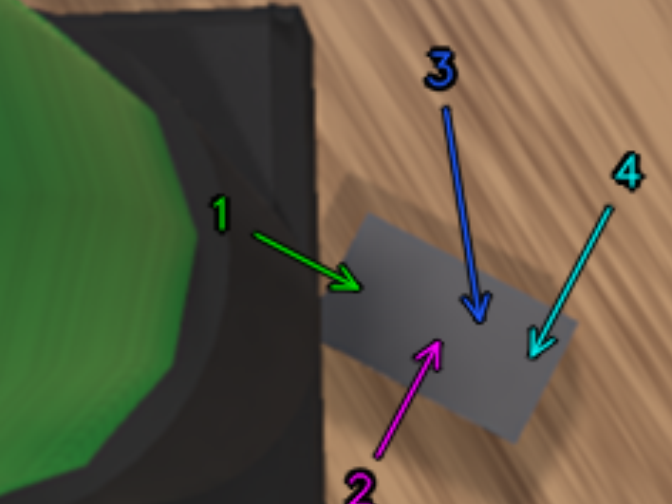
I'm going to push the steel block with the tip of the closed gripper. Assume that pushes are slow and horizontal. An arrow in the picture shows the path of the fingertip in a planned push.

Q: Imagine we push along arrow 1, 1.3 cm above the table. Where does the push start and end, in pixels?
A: From (255, 234) to (356, 287)

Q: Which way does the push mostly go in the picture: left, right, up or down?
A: right

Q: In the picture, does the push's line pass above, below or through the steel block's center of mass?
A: Through it

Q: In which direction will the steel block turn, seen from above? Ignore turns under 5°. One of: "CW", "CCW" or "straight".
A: straight
